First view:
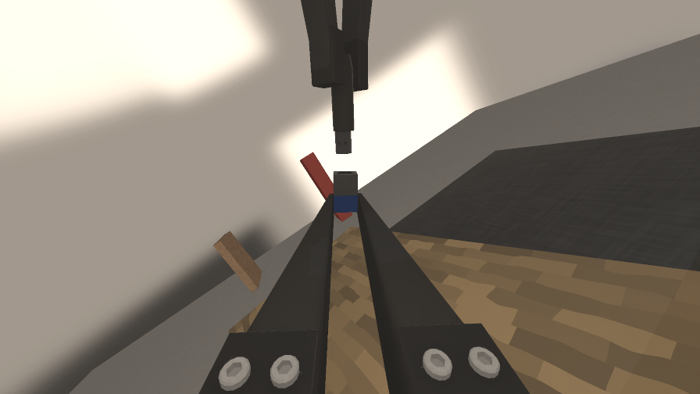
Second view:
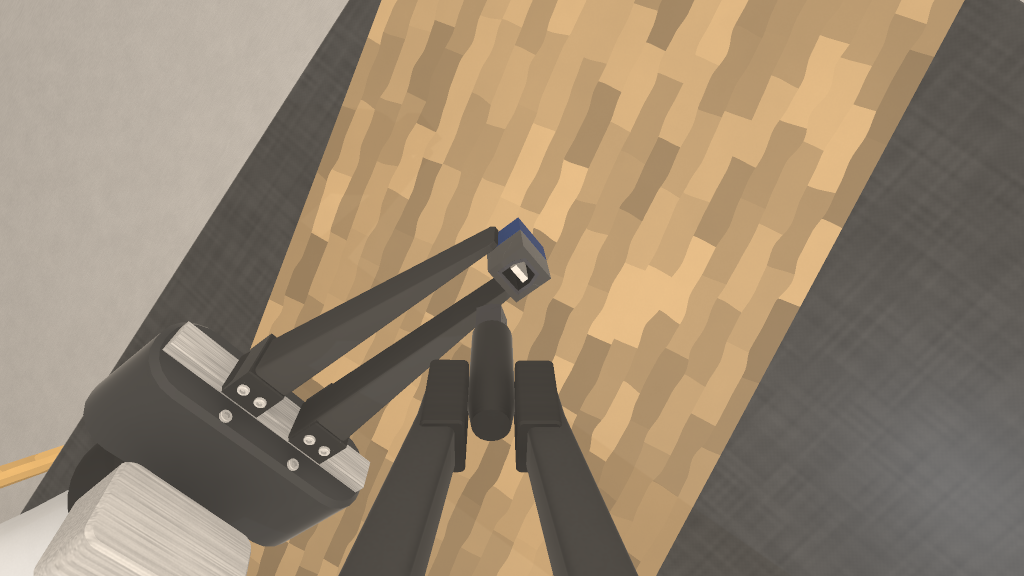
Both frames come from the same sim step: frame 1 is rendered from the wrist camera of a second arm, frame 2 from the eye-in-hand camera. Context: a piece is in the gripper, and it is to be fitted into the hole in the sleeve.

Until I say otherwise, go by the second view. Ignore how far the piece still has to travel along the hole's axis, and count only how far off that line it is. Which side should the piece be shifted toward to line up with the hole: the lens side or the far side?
the lens side

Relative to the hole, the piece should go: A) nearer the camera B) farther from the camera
A

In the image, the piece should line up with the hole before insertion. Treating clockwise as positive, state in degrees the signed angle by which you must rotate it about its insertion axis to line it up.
-19.2°

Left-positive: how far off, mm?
9.7 mm

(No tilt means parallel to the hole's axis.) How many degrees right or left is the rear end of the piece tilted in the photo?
1.9° left.

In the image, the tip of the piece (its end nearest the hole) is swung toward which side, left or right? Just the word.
right
